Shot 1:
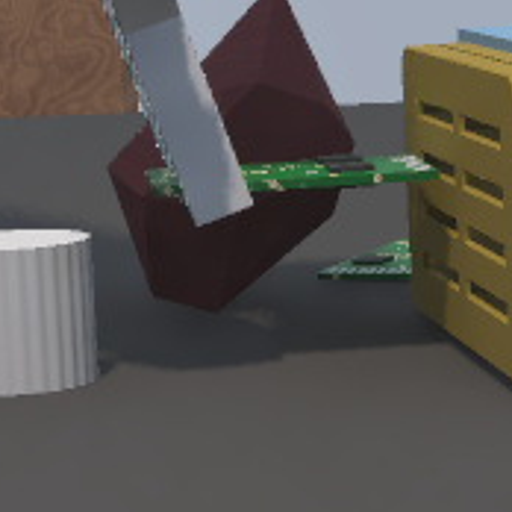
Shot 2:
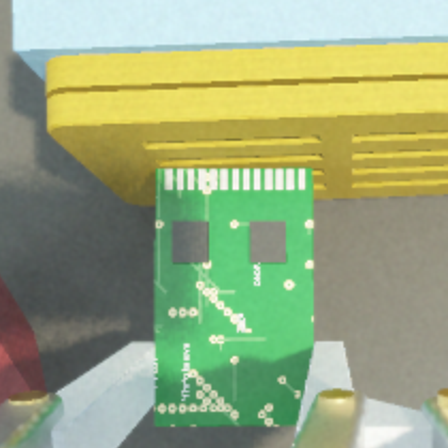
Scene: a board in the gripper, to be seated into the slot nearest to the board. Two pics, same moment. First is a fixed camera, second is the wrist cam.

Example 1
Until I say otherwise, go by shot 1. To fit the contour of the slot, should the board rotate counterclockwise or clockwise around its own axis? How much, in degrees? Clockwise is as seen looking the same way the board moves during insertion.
0°

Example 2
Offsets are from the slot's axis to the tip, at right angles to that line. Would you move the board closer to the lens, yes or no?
Yes

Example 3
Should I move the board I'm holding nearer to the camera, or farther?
I should move it nearer.

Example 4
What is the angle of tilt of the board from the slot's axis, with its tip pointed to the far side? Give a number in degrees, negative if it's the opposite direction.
-2

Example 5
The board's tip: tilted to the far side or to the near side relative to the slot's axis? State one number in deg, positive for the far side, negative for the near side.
-2
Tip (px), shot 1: [425, 166]
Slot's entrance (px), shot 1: [436, 166]
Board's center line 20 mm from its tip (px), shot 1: [308, 173]
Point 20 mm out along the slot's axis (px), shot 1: [320, 174]
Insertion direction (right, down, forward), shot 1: [0.99, -0.07, 0.13]
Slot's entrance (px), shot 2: [240, 159]
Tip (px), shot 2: [234, 169]
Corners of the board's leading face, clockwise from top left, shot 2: [155, 167], [312, 167], [312, 170], [157, 170]
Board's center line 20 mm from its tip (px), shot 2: [234, 277]
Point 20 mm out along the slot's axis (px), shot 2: [244, 268]
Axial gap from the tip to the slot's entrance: 1.7 mm
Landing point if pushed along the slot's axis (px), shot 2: [234, 160]
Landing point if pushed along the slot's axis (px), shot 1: [435, 166]
